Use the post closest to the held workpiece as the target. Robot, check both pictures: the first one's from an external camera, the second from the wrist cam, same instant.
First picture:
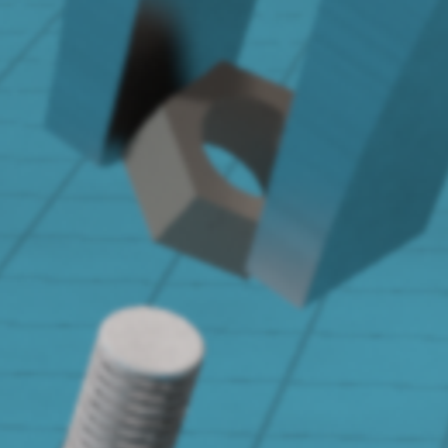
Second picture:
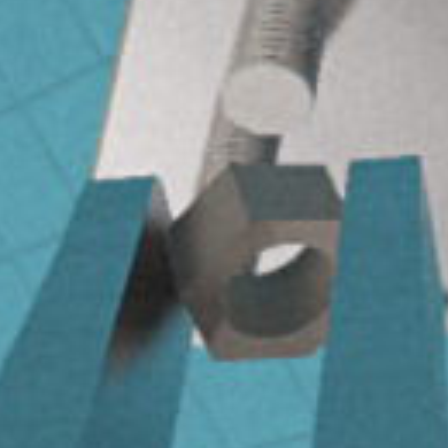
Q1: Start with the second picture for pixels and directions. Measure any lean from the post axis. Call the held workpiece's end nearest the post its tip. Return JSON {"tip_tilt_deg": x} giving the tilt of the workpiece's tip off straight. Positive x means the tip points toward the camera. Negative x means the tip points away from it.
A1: {"tip_tilt_deg": -5}
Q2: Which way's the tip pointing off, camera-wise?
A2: Away from the camera.
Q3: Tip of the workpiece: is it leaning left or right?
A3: Left.
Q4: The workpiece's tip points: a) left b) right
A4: a
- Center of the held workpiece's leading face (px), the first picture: (211, 194)
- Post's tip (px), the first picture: (153, 339)
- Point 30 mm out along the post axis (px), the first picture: (231, 92)
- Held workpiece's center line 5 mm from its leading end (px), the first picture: (237, 166)
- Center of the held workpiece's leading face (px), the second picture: (258, 230)
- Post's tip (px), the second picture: (267, 100)
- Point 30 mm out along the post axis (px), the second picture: (225, 313)
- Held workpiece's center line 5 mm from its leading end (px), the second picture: (271, 265)
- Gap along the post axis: 19.1 mm
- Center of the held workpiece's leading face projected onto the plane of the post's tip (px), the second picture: (281, 103)
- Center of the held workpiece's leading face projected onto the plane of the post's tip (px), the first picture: (162, 349)
